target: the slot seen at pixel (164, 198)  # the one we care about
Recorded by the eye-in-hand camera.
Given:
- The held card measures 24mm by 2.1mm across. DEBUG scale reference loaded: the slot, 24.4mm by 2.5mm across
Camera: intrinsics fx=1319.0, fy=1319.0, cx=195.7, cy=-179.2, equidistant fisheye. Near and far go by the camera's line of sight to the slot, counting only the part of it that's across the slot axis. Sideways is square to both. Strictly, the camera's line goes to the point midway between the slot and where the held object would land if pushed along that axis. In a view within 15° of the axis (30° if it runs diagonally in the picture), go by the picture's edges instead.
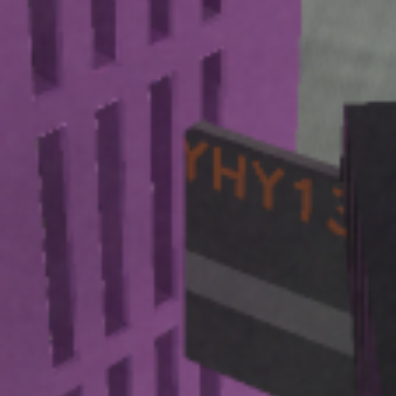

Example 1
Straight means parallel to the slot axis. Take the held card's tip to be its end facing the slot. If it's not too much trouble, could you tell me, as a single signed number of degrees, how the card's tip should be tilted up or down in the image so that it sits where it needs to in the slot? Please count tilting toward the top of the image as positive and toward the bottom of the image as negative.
+7°
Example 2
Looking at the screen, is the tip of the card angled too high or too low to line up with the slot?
Too low
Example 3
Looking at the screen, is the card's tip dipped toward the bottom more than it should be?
Yes
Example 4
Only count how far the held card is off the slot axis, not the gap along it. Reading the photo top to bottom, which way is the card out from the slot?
Toward the bottom
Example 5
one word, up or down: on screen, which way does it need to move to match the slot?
up
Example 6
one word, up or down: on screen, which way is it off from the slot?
down
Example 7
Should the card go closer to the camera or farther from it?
Farther
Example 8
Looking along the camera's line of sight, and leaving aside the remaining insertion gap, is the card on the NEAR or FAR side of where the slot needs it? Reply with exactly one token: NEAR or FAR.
NEAR
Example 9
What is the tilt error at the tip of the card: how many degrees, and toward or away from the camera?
7° toward the camera
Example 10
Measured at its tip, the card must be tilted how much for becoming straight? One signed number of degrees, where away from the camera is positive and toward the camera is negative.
+7°
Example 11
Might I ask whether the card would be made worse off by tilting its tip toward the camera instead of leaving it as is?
Yes
